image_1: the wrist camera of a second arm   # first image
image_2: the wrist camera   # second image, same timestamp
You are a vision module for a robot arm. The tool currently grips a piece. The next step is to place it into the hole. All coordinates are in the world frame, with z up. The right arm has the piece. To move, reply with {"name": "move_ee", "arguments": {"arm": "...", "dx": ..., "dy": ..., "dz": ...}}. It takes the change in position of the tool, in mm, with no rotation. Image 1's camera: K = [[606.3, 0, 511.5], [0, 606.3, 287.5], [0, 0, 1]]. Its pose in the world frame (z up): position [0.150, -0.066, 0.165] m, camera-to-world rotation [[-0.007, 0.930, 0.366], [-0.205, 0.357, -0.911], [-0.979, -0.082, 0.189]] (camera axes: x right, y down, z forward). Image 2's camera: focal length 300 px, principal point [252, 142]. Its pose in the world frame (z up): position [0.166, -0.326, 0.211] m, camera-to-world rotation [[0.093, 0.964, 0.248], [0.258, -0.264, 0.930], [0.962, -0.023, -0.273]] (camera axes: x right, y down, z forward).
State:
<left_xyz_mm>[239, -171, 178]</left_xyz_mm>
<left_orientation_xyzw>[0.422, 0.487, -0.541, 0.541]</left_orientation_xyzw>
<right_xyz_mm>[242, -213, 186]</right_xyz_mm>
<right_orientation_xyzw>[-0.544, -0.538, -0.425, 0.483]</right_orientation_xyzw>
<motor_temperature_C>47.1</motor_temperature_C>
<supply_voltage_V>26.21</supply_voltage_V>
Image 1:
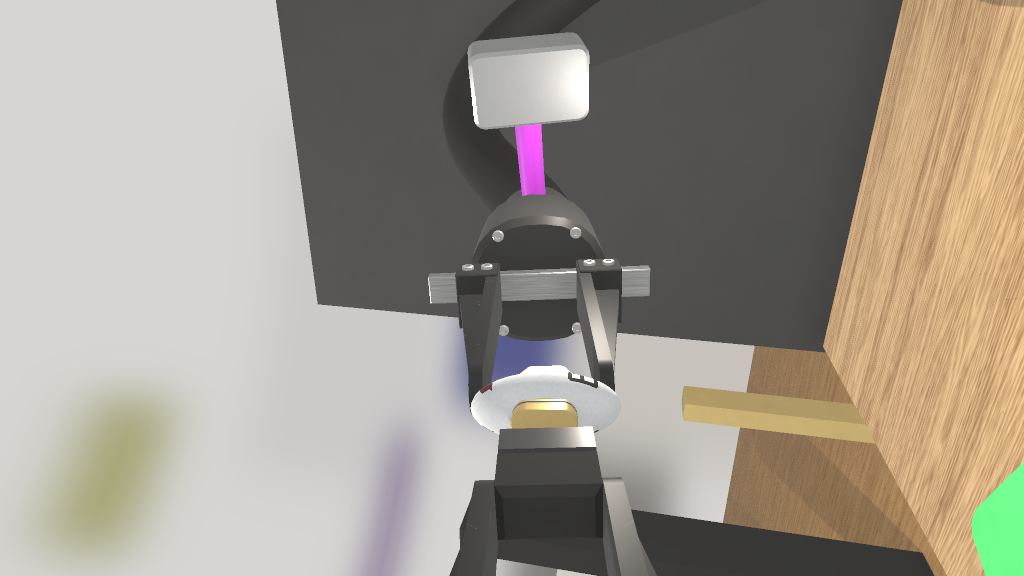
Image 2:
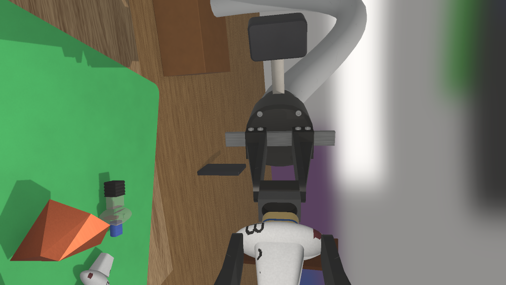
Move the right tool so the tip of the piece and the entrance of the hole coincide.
{"name": "move_ee", "arguments": {"arm": "right", "dx": 1, "dy": 10, "dz": -2}}
